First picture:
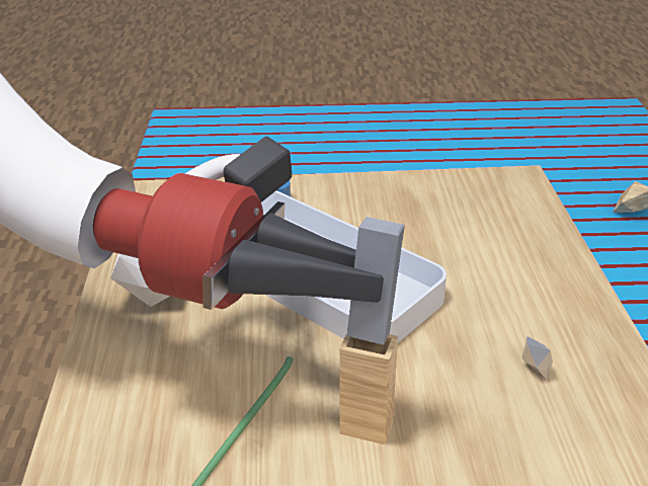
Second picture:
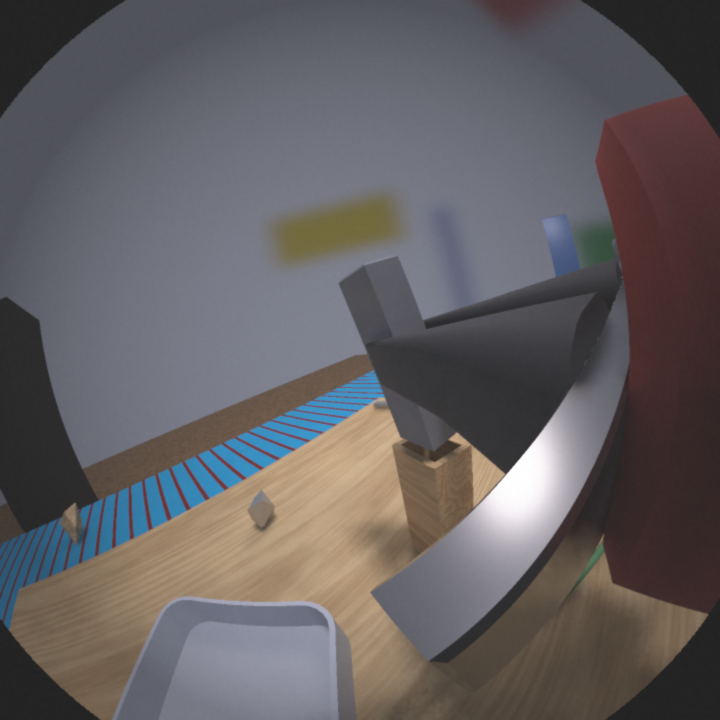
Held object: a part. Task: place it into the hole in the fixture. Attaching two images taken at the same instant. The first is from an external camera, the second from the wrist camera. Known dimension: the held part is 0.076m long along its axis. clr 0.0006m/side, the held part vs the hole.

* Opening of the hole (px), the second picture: (430, 445)
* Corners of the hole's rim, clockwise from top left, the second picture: (400, 444), (425, 431), (461, 444), (434, 462)
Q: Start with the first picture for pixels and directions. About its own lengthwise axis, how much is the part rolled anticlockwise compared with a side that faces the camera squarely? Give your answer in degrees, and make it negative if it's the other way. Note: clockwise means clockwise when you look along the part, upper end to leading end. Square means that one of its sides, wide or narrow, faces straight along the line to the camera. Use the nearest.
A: -12
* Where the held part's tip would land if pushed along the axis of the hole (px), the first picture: (368, 341)
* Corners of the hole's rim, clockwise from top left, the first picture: (353, 330), (391, 338), (385, 355), (345, 346)
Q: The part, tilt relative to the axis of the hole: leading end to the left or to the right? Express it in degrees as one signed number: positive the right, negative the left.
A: -5
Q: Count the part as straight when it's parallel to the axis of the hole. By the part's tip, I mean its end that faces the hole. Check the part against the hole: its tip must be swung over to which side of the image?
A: Right
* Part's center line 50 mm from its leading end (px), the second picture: (390, 328)
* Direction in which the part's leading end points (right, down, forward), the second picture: [0.38, 0.90, 0.20]
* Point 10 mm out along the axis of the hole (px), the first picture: (369, 330)
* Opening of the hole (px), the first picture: (369, 342)
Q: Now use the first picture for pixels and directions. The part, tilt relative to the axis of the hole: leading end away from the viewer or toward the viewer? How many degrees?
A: Toward, 7 degrees
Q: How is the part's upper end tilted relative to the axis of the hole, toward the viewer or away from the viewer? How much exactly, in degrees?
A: Away, 7 degrees
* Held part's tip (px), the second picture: (428, 436)
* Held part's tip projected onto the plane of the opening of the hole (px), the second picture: (430, 446)
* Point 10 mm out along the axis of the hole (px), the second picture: (427, 425)
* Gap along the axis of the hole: 5.1 mm
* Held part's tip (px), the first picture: (368, 335)
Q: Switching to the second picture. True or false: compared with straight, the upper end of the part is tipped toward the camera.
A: True
